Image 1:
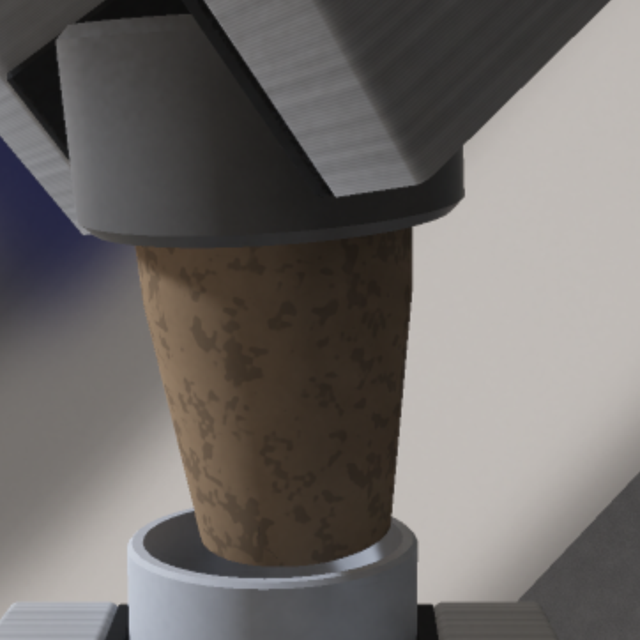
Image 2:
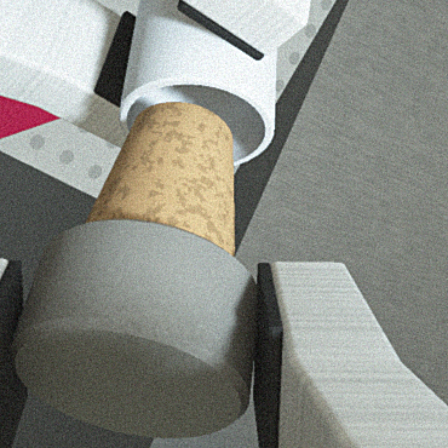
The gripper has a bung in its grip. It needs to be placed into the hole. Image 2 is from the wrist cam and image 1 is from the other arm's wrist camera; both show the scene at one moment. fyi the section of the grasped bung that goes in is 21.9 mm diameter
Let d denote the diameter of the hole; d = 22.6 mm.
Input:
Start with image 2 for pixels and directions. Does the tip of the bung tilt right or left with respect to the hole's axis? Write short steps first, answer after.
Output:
Tip at (182, 137)
30 mm back along its center line: (145, 301)
If it were straight, that would be at (161, 314)
The difference has a component of 16.5 px left
At about 7.3 px/mm, that's 16.5 / 7.3 = 2.3 mm
Its back end leans asin(2.3 / 30) = 4° that way, so its tip points right
Answer: Right

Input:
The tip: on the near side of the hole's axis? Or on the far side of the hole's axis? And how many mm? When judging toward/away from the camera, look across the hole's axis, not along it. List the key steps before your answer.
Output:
Image 2: tip at (182, 137), hole at (195, 127)
Image 1: tip at (296, 525), hole at (273, 535)
Let g be the gap along the axis, d the offset away from image 2's camera, and s the offset to the right in image 2
s ≈ -1.9 mm
In image 2 it looks 1.7 mm out along the axis: 0.82 g + 0.58 d + 0.01 s = 1.7
In image 1 it looks 2.0 mm across the axis (right is positive): 0.9 d - 0.44 s = 2.0
Solving: g = 1.2 mm, d = 1.3 mm
Answer: 1.3 mm to the far side

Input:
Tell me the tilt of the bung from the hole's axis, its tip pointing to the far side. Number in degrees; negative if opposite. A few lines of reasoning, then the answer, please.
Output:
Tip at (182, 137)
30 mm back along its center line: (145, 301)
If it were straight, that would be at (161, 314)
The difference has a component of 9.5 px to the near side
At about 2.89 px/mm, that's 9.5 / 2.89 = 3.3 mm
Its back end leans asin(3.3 / 30) = 6° that way, so its tip points to the far side
Answer: 6

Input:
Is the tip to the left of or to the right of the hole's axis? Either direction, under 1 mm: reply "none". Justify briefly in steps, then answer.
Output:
Tip at (182, 137), hole at (195, 127)
Gap along the axis ≈ 1.2 mm
Pushed straight in, it lands at (183, 130)
Its miss has a component of 11.8 px left
Scale that way ≈ 6.17 px/mm
Offset = 11.8 / 6.17 = 1.9 mm
Answer: Left
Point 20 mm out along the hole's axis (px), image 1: (271, 307)
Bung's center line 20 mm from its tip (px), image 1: (279, 299)
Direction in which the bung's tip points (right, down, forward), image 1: [0.06, 0.96, 0.27]
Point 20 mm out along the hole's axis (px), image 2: (183, 239)
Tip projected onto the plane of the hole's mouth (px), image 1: (296, 539)

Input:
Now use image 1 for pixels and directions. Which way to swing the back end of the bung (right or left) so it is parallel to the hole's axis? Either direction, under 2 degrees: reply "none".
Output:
Right

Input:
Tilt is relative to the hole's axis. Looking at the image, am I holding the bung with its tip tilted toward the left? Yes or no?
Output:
No
